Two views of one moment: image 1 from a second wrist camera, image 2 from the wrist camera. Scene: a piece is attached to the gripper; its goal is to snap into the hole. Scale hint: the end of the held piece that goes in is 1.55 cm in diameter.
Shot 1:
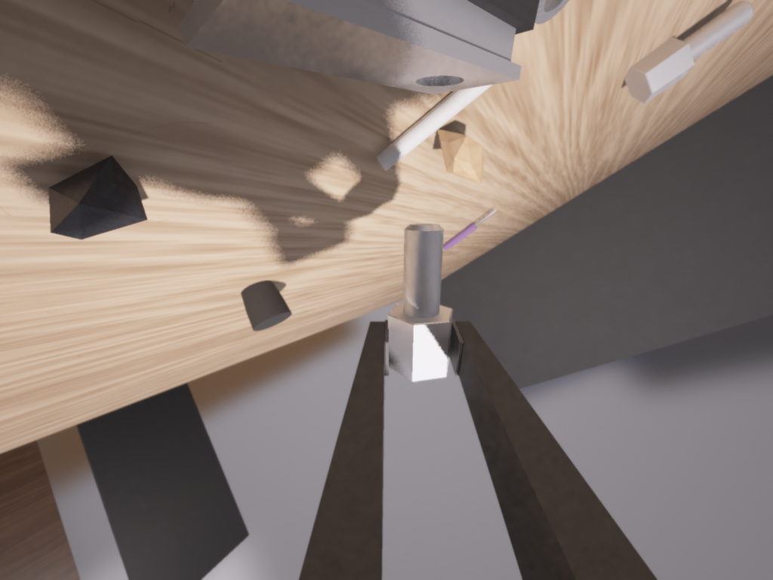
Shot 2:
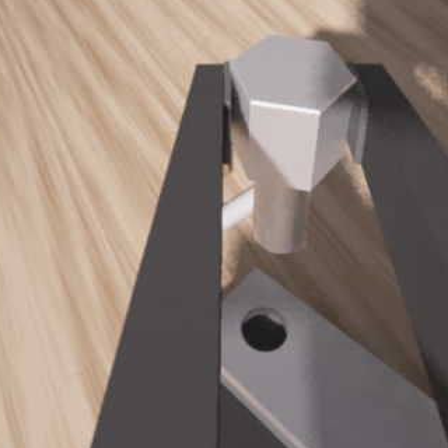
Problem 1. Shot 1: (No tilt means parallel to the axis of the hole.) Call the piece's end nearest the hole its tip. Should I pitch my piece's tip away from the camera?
No.

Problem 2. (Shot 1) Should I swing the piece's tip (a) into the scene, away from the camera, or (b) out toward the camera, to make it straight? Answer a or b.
b

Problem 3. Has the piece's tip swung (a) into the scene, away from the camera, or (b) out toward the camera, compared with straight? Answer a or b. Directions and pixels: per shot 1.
a

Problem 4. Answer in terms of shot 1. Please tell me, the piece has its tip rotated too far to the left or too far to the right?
Too far to the left.

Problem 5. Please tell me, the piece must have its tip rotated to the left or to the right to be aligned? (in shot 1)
To the right.

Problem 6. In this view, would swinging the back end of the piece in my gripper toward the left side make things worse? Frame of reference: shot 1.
No

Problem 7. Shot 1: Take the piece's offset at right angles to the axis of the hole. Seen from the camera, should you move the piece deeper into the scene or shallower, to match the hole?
Deeper

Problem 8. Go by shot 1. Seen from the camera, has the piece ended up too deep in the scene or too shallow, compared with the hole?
Too shallow

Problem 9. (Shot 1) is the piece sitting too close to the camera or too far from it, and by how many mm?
too close to the camera, 3.8 mm

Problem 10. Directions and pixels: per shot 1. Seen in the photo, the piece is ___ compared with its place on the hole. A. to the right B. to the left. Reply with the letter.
B
